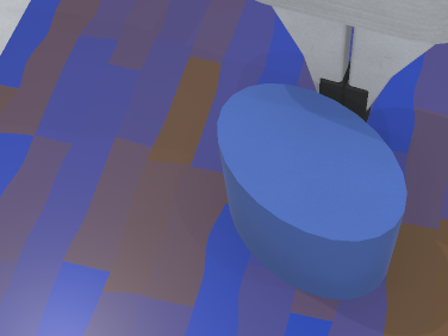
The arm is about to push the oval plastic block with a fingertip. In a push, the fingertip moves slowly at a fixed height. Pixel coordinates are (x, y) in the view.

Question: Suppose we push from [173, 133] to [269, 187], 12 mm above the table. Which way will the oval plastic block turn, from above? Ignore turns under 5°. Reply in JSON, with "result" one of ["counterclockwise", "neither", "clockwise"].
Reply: {"result": "neither"}
